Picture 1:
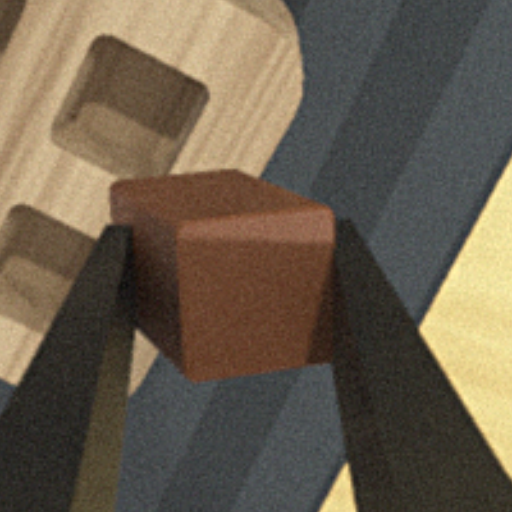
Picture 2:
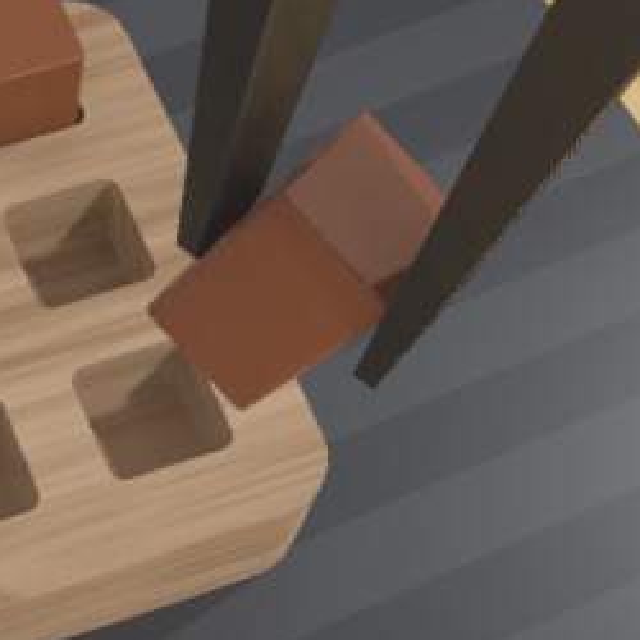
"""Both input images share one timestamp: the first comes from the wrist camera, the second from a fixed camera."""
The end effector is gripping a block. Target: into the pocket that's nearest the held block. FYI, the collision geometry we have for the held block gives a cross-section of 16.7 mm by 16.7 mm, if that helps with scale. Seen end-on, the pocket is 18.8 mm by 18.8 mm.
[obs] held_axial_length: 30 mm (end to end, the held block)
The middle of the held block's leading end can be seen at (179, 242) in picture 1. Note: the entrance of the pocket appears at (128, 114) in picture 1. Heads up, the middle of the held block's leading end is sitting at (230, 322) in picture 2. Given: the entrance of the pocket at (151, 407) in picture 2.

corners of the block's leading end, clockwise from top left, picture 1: (107, 180), (241, 166), (248, 300), (117, 317)
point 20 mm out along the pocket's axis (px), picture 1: (116, 158)
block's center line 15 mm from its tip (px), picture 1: (216, 266)
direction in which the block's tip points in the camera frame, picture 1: [-0.29, -0.24, 0.93]
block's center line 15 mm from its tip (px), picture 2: (301, 268)
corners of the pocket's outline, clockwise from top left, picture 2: (66, 371), (187, 333), (238, 444), (114, 484)
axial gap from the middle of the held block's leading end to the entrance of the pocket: 40.2 mm
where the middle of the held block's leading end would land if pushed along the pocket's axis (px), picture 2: (185, 464)
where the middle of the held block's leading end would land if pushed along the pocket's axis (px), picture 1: (191, 139)
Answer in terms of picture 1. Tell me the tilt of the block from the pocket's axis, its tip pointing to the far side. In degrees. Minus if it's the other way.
15
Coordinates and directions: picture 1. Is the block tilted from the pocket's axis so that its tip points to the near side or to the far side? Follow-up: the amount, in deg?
15° to the far side
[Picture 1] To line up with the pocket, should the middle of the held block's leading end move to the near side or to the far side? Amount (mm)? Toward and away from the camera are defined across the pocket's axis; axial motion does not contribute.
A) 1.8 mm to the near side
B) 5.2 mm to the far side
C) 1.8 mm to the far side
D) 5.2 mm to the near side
A
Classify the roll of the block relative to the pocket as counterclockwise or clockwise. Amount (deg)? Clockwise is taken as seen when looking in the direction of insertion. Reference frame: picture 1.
29° counterclockwise
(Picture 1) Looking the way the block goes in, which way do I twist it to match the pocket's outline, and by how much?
Clockwise, 29°
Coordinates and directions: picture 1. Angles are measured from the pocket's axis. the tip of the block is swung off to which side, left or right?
left
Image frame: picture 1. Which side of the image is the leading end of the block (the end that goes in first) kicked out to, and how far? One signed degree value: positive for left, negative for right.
16°
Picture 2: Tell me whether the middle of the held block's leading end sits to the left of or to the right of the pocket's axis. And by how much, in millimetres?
6.7 mm right
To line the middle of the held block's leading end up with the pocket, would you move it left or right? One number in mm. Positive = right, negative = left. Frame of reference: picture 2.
-6.7
